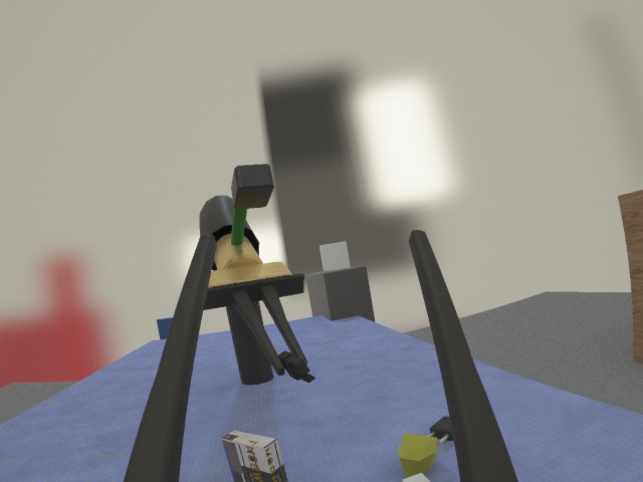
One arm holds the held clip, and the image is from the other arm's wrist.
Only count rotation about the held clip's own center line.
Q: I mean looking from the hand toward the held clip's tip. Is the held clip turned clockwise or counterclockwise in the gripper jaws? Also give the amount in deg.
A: clockwise, 21.7°
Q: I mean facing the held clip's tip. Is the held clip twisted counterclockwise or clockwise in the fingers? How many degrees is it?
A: counterclockwise, 21.7°
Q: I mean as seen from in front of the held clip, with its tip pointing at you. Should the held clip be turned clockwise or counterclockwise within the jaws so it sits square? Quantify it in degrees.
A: clockwise, 21.7°
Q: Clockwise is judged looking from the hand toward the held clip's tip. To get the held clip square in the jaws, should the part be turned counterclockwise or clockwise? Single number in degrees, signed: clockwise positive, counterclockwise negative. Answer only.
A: -21.7
